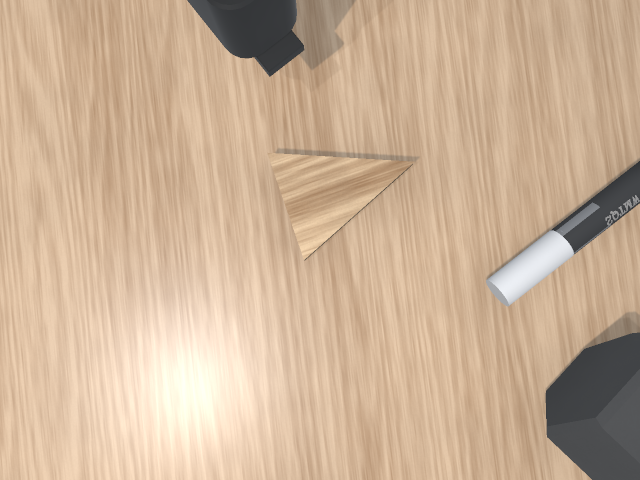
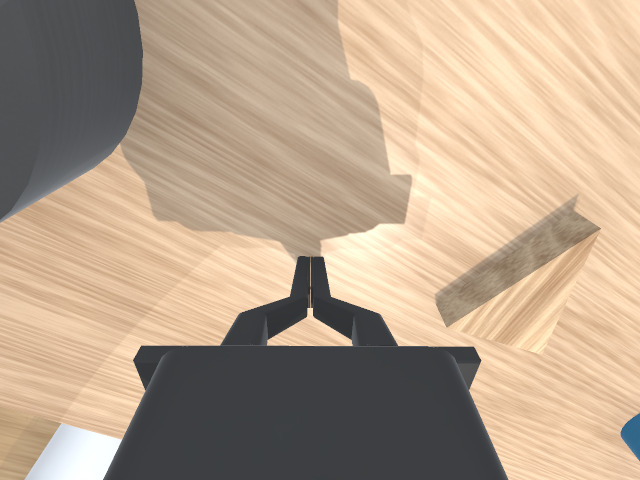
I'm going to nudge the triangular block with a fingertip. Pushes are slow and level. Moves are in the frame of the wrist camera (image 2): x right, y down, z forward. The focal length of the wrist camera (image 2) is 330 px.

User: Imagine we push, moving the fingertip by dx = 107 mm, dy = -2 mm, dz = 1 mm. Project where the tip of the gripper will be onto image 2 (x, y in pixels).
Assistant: (553, 261)

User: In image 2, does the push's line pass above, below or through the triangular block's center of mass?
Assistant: Above it

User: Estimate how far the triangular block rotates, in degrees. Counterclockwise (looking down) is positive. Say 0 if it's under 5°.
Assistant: -32
